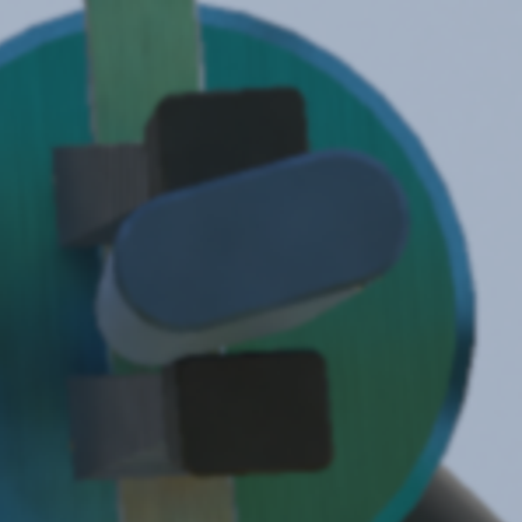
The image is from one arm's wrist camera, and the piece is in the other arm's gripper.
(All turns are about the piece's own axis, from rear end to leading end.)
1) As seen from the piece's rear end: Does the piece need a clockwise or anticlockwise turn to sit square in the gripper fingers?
anticlockwise
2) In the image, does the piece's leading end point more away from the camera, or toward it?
toward
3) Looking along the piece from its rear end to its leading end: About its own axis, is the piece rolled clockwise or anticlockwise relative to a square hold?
clockwise
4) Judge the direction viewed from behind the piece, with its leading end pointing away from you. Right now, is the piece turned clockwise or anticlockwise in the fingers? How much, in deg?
13° clockwise
